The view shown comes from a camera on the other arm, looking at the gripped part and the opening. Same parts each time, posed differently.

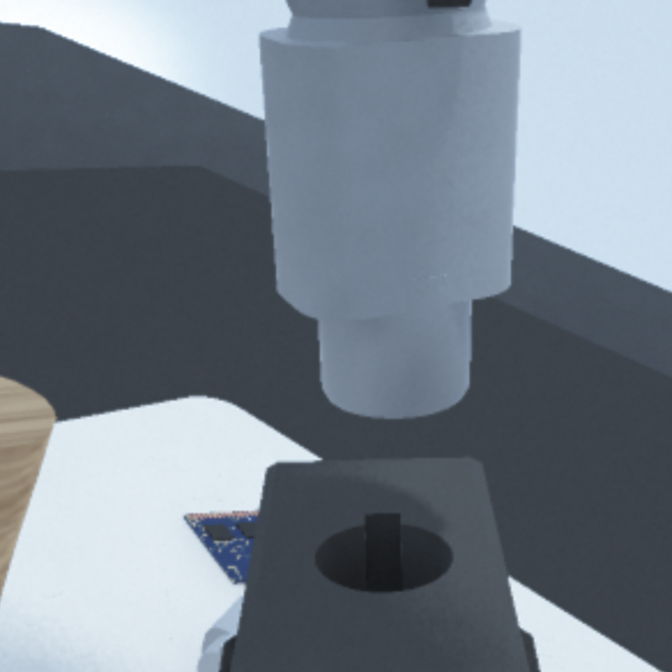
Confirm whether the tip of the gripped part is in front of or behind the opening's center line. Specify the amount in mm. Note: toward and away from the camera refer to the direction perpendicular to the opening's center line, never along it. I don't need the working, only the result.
0.9 mm behind
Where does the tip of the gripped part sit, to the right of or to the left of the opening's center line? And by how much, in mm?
1.5 mm right
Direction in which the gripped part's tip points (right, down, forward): [0.02, 0.84, 0.54]

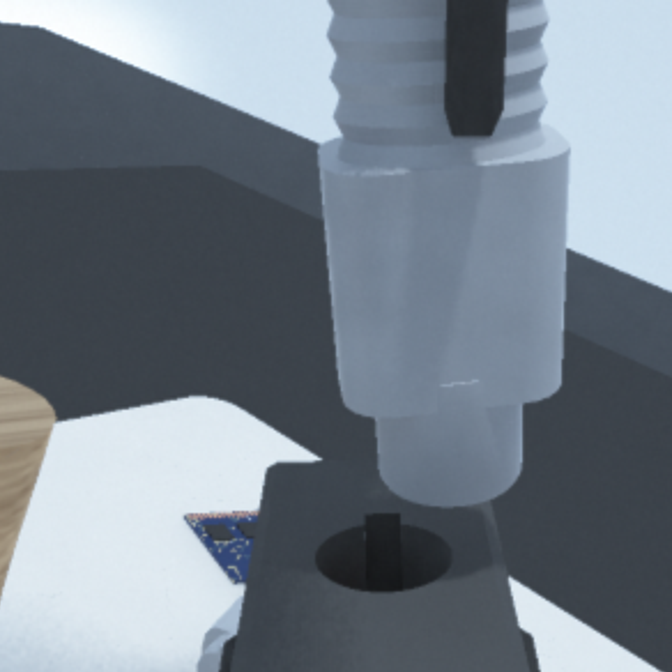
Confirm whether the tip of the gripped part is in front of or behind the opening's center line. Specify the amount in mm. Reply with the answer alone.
0.3 mm behind
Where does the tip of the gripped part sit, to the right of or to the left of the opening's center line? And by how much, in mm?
7.4 mm right
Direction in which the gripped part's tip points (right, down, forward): [0.06, 0.82, 0.57]

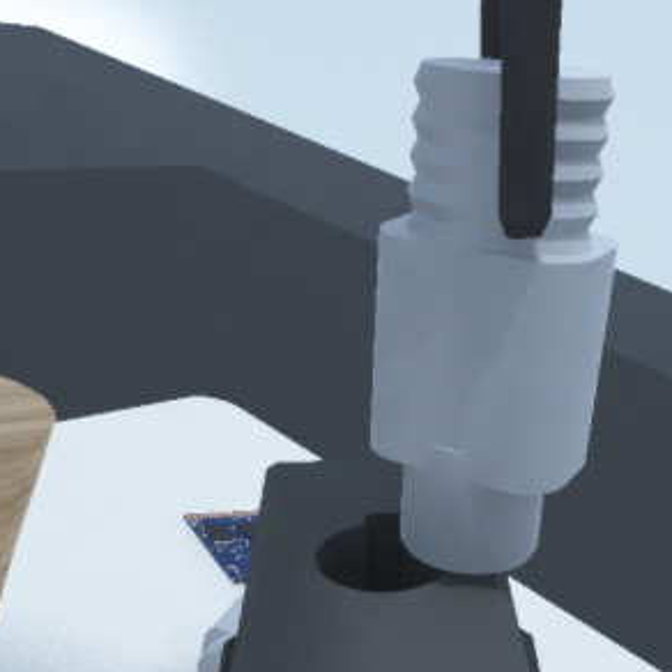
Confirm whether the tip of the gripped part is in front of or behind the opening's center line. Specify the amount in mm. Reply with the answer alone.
0.6 mm behind
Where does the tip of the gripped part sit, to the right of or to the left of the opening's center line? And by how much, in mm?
9.6 mm right
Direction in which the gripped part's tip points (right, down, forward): [-0.04, 0.87, 0.50]

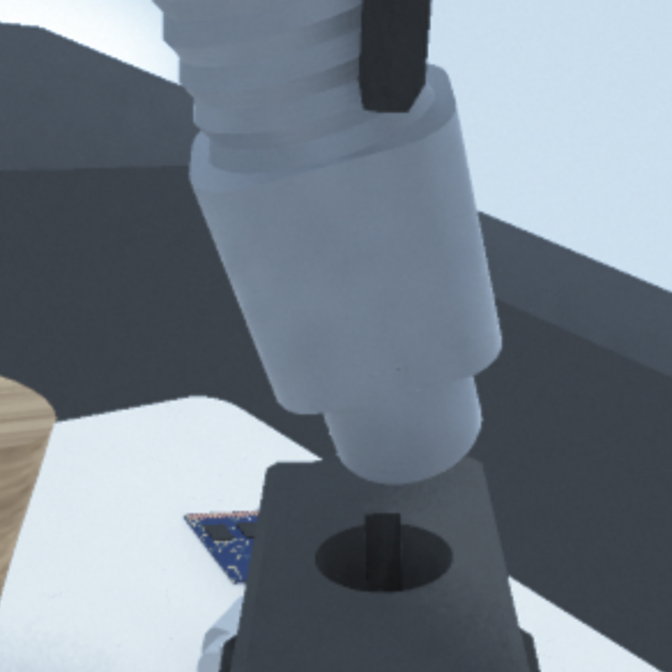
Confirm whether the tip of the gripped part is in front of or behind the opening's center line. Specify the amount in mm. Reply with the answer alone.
2.6 mm in front
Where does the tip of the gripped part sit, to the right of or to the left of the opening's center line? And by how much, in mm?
2.9 mm right
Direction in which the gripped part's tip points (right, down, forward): [0.23, 0.66, 0.71]

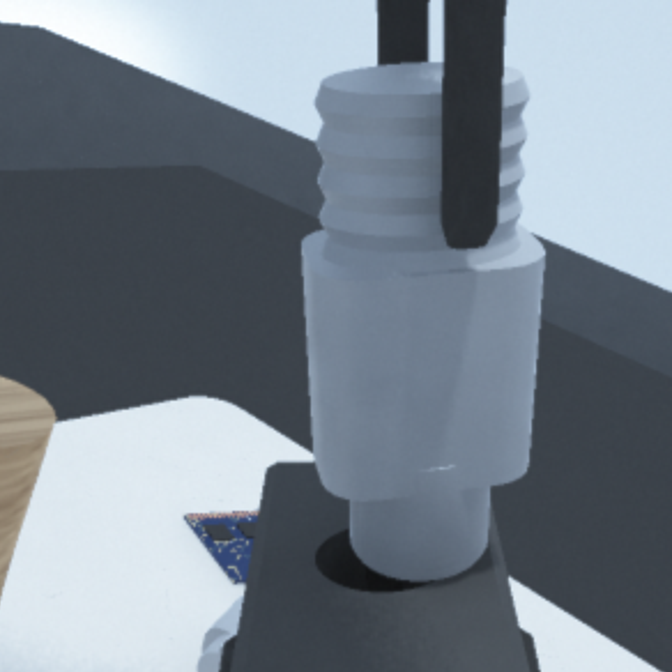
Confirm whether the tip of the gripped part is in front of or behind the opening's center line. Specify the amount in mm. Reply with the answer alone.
0.3 mm behind
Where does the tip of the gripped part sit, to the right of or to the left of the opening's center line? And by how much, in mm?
4.0 mm right
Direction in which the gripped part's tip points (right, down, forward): [0.01, 0.81, 0.58]
